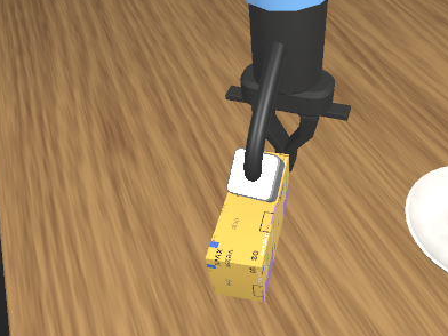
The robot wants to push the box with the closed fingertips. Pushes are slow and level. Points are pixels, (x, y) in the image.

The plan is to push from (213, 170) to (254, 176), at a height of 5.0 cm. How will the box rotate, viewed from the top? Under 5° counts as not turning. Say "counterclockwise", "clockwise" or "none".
clockwise
